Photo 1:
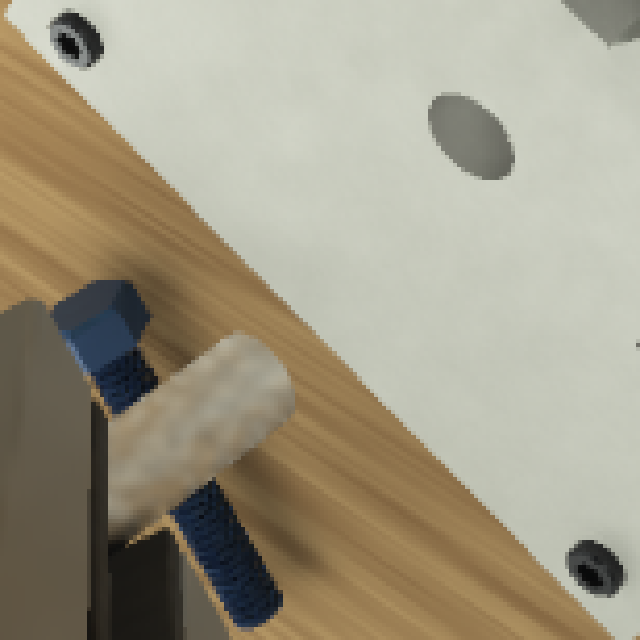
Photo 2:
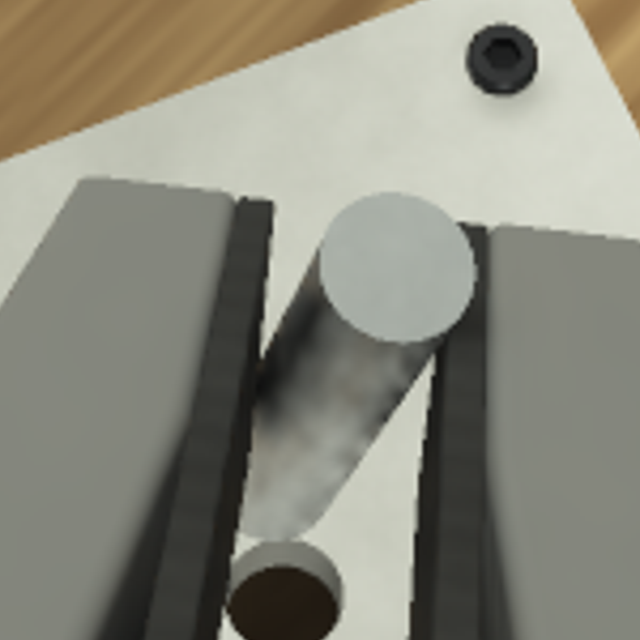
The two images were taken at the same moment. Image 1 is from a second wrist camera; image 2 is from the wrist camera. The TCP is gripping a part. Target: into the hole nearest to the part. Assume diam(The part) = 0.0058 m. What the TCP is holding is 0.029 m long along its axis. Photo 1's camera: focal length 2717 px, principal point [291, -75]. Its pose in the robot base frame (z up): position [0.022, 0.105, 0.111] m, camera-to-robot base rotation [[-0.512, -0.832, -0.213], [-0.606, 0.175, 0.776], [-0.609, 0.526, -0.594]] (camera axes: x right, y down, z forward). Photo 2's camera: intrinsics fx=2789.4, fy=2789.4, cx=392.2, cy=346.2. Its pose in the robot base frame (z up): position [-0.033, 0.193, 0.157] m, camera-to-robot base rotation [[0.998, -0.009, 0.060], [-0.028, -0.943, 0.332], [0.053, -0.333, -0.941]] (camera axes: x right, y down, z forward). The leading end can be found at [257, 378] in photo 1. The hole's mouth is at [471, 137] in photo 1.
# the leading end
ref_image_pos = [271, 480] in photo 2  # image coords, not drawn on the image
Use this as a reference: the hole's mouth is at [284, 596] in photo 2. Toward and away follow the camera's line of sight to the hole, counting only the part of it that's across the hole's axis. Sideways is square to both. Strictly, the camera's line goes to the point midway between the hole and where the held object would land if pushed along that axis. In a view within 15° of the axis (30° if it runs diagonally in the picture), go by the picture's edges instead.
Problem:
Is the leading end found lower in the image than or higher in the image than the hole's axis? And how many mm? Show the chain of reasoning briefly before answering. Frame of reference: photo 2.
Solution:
Leading end at [271, 480], hole at [284, 596]
Gap along the axis ≈ 22.4 mm
Pushed straight in, it lands at [265, 600]
Its miss has a component of 4.7 px down in the image
Scale that way ≈ 18.11 px/mm
Offset = 4.7 / 18.11 = 0.3 mm
=> lower, 0.3 mm

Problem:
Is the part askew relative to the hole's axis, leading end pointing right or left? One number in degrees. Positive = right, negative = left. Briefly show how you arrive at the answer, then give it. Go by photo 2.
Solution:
Leading end at [271, 480]
20 mm back along its center line: [352, 343]
If it were straight, that would be at [277, 334]
The difference has a component of 75.1 px right
At about 25.37 px/mm, that's 75.1 / 25.37 = 3.0 mm
Its back end leans asin(3.0 / 20) = 9° that way, so its leading end points left
=> -9

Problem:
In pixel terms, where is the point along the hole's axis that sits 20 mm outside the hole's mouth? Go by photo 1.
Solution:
[272, 338]

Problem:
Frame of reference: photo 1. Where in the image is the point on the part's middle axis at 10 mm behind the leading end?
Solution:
[133, 471]

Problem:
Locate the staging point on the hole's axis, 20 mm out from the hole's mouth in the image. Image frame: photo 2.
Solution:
[291, 490]

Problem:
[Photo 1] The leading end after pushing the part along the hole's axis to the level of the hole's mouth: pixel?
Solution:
[481, 149]

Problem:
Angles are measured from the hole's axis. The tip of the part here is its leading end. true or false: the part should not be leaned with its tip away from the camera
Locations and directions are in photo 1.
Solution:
true

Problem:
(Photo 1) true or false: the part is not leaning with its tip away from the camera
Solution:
false
